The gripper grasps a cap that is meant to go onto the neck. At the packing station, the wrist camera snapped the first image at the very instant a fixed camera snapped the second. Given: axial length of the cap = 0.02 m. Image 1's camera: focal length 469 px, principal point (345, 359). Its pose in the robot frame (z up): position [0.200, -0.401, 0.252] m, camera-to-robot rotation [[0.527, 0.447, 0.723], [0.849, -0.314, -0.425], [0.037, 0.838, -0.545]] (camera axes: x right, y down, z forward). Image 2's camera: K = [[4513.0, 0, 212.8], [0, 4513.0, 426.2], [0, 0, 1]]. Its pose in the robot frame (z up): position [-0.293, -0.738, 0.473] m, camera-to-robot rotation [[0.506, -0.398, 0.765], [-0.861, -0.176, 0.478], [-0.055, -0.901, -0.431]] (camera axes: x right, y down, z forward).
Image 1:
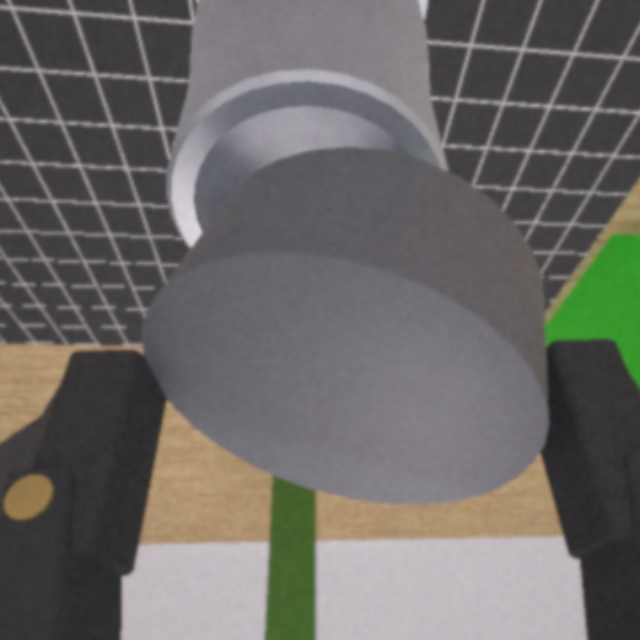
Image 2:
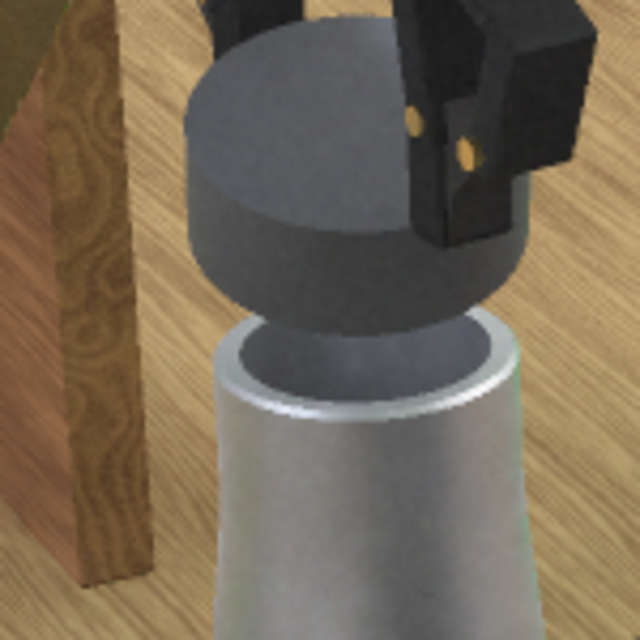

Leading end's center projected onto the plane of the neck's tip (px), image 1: (359, 236)
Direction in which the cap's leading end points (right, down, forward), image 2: [0.02, 0.74, 0.67]
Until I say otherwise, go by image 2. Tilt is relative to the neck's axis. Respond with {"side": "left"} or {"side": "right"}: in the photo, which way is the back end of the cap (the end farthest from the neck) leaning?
{"side": "right"}
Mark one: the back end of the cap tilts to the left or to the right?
right
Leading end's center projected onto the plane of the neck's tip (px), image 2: (362, 323)
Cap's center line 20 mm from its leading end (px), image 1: (333, 414)
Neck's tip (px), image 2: (365, 348)
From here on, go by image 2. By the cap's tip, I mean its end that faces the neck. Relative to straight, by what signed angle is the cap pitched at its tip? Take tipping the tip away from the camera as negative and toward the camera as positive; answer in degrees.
-17°
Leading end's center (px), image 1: (365, 308)
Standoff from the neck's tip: 16.2 mm
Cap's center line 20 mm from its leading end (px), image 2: (358, 121)
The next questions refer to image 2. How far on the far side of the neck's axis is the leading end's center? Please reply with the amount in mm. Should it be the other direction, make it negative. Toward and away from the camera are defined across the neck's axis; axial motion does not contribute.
9.2
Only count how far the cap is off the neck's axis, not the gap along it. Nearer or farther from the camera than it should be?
farther
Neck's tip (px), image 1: (311, 219)
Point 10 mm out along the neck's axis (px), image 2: (362, 287)
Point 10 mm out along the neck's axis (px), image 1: (311, 262)
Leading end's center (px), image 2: (357, 225)
